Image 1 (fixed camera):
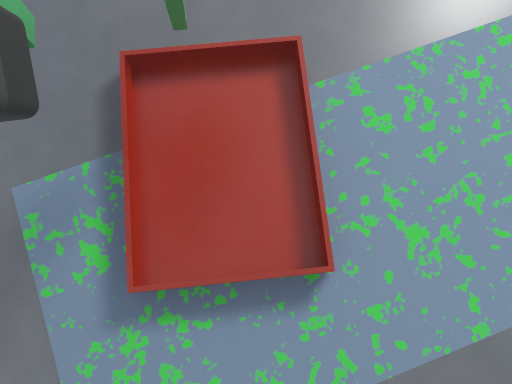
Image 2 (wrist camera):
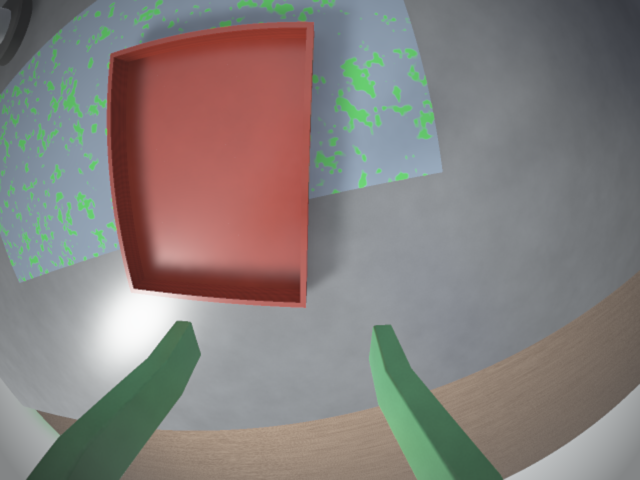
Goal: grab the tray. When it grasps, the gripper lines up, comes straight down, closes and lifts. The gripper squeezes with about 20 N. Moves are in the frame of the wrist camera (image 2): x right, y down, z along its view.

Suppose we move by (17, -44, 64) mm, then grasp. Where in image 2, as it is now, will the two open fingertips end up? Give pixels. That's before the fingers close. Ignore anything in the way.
(254, 248) and (379, 247)

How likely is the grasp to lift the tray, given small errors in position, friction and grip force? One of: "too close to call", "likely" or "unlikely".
likely

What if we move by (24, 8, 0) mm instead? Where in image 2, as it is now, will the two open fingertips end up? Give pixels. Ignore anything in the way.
(243, 358) and (417, 355)

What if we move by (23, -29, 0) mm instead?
(236, 285) and (419, 283)

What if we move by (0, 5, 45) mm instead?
(224, 323) and (358, 325)

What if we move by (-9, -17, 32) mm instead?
(202, 293) and (346, 295)
